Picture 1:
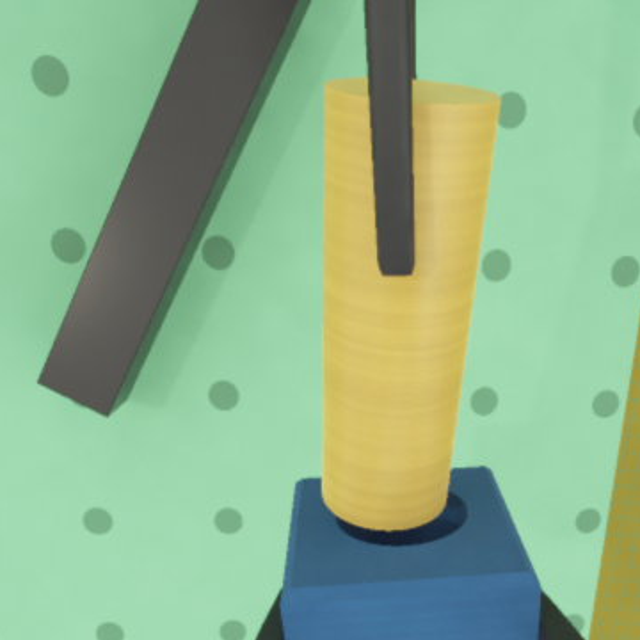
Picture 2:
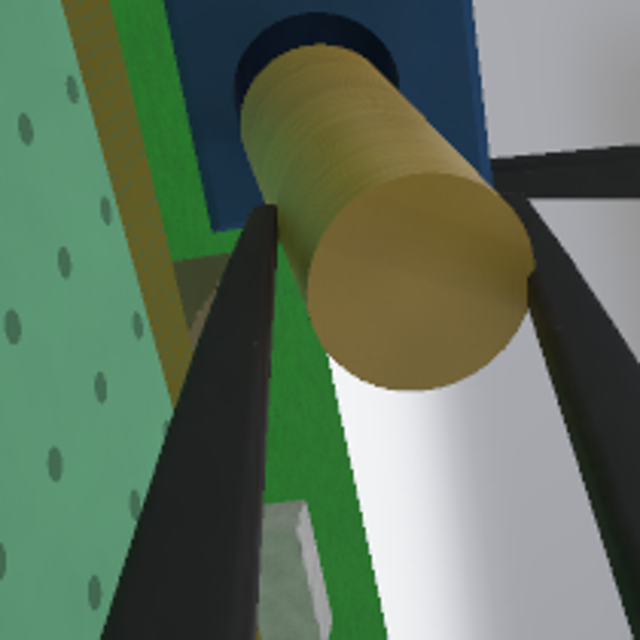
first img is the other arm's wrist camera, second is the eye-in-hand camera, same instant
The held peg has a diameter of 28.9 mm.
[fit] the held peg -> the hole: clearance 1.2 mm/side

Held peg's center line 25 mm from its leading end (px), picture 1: (391, 394)
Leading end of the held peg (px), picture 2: (318, 121)
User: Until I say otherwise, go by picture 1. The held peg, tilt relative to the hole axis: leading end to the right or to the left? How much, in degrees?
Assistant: 6° left
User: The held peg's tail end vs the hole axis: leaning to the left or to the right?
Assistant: Right
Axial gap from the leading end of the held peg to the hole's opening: 5 mm
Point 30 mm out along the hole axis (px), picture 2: (322, 155)
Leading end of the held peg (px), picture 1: (384, 492)
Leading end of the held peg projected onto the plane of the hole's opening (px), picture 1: (385, 512)
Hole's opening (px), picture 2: (317, 92)
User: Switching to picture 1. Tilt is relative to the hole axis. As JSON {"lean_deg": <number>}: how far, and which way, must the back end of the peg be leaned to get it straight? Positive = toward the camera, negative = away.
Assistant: {"lean_deg": -8}
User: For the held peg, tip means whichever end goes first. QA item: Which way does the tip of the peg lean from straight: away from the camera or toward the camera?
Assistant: The tip leans 8° away from the camera.
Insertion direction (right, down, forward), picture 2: [-0.09, -0.37, 0.92]
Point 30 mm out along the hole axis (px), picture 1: (396, 389)
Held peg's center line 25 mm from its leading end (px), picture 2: (343, 159)
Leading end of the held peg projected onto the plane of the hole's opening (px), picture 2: (317, 111)
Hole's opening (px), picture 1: (401, 512)
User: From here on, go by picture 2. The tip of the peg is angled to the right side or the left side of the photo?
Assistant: It is angled to the left side.
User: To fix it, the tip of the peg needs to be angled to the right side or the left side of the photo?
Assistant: It needs to be angled to the right side.
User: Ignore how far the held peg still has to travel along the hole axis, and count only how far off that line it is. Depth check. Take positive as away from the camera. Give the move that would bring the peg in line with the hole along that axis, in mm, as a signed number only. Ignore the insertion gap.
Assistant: -4
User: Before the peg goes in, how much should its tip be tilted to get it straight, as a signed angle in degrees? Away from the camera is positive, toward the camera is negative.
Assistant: -6°
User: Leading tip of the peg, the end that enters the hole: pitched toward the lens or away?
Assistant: Away
